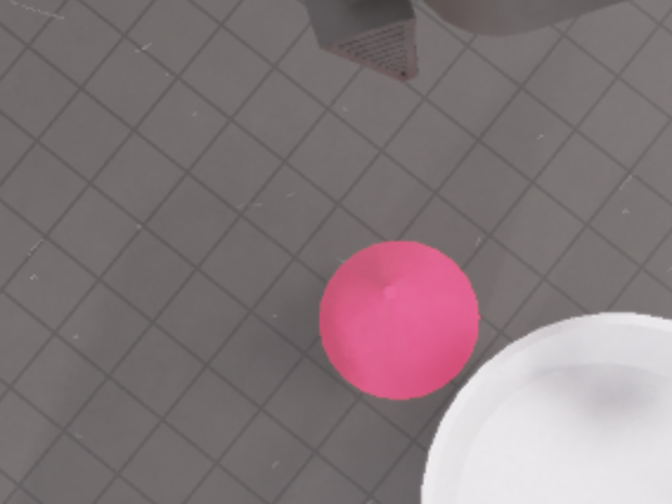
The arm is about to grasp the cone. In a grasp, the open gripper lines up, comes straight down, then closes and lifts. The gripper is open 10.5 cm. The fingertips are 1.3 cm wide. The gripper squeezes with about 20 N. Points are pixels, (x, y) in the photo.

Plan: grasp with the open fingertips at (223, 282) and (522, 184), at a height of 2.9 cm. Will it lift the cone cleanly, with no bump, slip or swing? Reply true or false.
false
